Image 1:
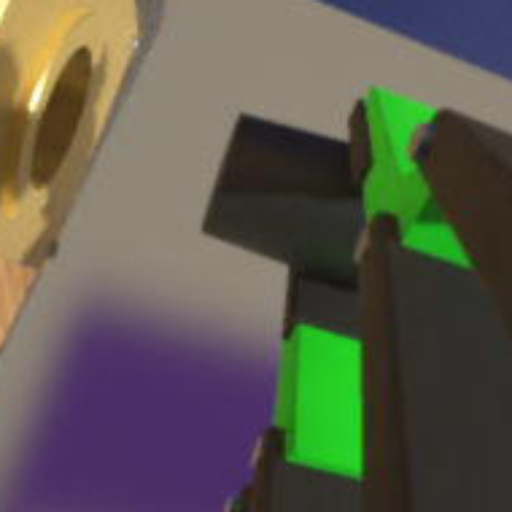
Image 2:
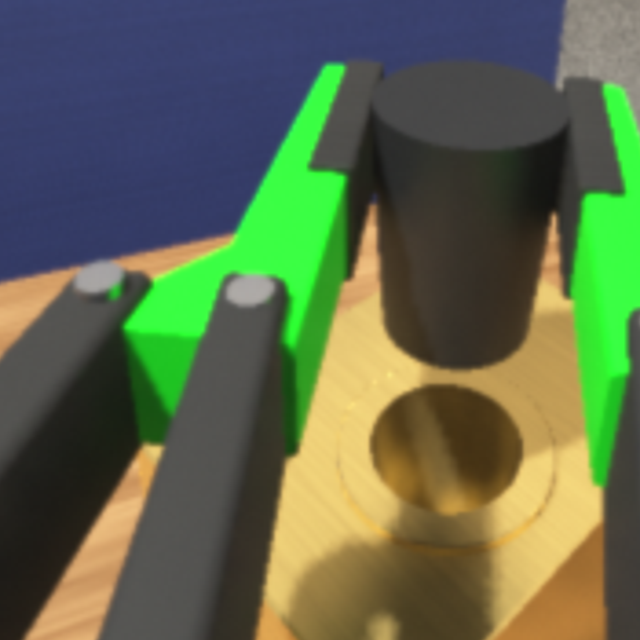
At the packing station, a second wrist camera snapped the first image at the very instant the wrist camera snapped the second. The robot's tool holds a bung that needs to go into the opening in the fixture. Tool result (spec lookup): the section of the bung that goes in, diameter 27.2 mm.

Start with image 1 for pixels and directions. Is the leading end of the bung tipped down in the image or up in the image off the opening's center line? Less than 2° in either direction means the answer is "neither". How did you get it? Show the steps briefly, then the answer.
Leading end at [220, 172]
20 mm back along its center line: [317, 203]
If it were straight, that would be at [317, 205]
The difference has a component of 1.6 px up in the image
At about 5.01 px/mm, that's 1.6 / 5.01 = 0.3 mm
Its tail end leans asin(0.3 / 20) = 1° that way, so its leading end points down in the image
Final answer: neither
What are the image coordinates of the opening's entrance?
[63, 118]
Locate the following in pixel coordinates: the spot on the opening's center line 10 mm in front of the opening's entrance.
[118, 137]
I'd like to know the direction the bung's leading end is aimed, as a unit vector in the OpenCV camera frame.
[-0.92, -0.30, -0.24]
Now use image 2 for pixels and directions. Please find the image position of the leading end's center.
[455, 316]
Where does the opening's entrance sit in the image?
[446, 443]
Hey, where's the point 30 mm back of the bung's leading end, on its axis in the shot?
[467, 157]
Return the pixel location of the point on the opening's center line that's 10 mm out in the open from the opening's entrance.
[449, 402]
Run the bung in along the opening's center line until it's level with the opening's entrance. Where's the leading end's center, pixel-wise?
[446, 444]
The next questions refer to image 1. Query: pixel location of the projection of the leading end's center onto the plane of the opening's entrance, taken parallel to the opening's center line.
[62, 118]
